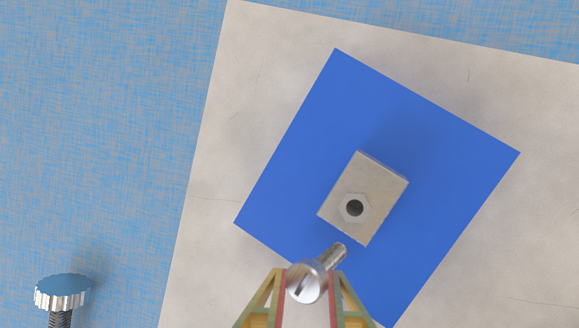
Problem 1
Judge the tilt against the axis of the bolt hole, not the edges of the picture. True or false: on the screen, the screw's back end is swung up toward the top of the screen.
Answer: False
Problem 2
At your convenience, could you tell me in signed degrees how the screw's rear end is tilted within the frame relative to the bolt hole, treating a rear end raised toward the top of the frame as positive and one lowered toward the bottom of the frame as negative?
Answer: -3°
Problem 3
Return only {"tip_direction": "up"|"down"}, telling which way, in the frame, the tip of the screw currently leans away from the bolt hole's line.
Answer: {"tip_direction": "up"}
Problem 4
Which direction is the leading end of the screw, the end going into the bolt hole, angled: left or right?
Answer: right
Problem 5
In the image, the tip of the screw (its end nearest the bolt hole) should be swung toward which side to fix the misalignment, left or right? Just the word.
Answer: left
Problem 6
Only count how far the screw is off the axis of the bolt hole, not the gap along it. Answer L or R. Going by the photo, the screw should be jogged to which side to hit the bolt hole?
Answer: R
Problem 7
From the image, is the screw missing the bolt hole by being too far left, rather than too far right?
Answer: Yes
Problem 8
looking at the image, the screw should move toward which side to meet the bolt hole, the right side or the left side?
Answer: the right side
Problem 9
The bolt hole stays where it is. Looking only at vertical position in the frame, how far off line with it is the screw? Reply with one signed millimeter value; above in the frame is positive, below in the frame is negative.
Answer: -15 mm
